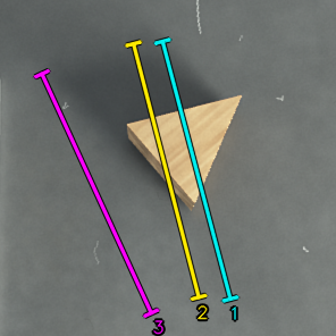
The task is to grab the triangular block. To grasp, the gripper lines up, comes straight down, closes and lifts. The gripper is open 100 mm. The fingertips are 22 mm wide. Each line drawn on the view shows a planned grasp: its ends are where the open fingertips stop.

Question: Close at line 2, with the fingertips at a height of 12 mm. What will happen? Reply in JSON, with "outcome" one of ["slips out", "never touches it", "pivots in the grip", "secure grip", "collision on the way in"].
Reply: {"outcome": "secure grip"}
